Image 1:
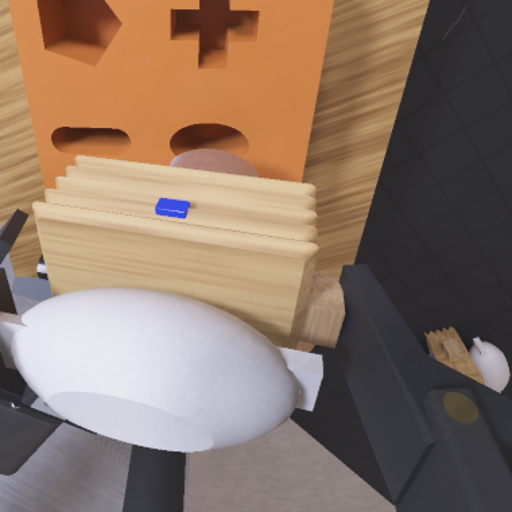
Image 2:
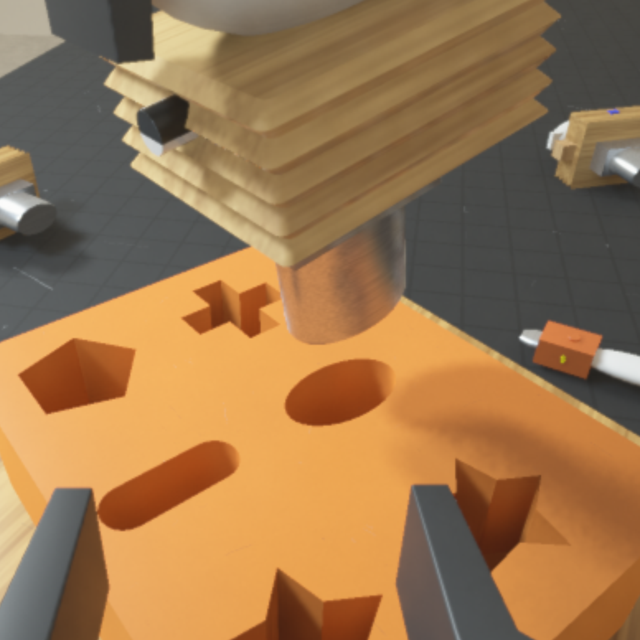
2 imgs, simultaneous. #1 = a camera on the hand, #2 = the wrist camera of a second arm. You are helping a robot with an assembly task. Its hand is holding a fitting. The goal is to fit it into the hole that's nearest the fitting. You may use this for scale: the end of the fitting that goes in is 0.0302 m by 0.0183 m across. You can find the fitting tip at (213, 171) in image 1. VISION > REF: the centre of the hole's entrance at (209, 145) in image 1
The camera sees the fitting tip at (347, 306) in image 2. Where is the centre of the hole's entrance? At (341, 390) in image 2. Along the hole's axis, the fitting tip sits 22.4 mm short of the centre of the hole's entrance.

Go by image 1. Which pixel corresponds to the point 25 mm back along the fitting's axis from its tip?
(198, 214)
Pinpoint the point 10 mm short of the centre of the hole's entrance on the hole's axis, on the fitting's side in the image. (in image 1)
(208, 157)
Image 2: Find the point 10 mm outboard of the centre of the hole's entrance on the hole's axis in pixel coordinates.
(343, 357)
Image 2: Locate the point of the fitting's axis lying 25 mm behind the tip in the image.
(338, 207)
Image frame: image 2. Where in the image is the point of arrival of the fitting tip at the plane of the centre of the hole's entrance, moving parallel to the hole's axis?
(342, 384)
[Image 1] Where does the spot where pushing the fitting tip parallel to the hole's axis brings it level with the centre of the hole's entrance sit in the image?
(213, 142)
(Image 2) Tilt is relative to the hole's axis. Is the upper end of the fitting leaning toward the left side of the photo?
Yes
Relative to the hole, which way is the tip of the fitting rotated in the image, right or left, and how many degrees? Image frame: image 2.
Right, 6.9 degrees
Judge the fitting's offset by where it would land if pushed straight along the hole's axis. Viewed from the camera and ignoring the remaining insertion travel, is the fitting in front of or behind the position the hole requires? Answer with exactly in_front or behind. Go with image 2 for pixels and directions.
behind
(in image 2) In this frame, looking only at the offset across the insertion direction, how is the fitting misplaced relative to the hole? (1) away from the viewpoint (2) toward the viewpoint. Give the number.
1
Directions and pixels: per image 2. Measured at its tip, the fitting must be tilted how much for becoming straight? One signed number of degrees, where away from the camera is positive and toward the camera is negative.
-7.0°
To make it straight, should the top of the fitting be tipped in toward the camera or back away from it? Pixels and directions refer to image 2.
It should be tipped 7.0 degrees back away from the camera.
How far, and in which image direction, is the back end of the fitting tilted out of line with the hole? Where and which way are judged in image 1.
9.8° to the left
